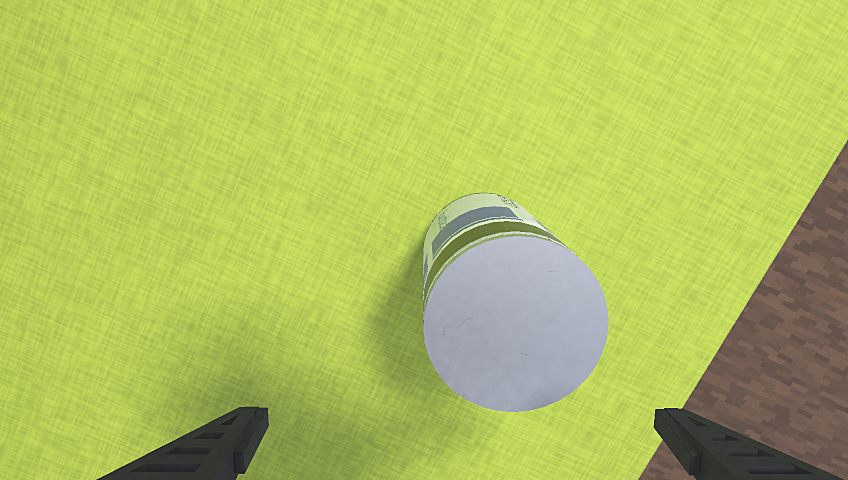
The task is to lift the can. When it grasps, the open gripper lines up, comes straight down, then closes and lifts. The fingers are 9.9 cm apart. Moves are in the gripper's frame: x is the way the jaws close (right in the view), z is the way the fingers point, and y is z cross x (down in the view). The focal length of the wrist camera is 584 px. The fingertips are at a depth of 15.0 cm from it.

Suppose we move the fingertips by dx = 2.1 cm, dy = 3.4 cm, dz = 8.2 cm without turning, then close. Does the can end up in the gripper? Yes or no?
No

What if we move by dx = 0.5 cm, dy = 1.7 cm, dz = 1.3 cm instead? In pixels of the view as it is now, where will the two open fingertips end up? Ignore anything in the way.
(300, 449) and (647, 450)

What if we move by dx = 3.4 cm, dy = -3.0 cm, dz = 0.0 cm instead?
(400, 306) and (801, 308)

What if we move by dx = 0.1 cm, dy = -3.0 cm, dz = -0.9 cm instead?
(255, 316) and (681, 318)

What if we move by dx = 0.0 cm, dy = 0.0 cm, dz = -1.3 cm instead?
(254, 444) and (675, 445)
